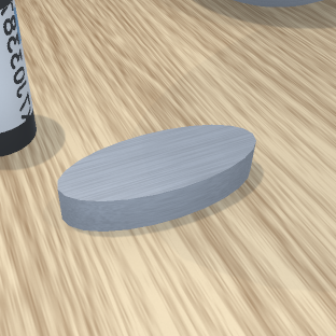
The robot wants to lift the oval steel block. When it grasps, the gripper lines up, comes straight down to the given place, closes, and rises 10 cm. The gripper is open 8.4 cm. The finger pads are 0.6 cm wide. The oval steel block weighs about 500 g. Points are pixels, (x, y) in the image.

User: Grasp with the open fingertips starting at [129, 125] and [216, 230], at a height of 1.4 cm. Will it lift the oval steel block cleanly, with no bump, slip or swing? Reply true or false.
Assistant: true
